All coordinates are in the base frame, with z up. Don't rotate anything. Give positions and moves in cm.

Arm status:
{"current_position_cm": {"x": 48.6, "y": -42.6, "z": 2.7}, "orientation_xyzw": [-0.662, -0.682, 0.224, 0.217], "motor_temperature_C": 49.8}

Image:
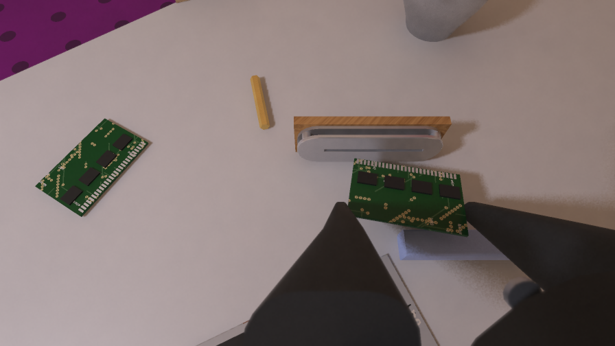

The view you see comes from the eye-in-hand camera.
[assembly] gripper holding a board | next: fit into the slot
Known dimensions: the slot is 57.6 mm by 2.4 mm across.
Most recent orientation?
[-0.662, -0.682, 0.224, 0.217]
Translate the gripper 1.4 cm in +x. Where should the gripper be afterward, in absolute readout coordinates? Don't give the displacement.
{"x": 50.0, "y": -42.6, "z": 2.7}
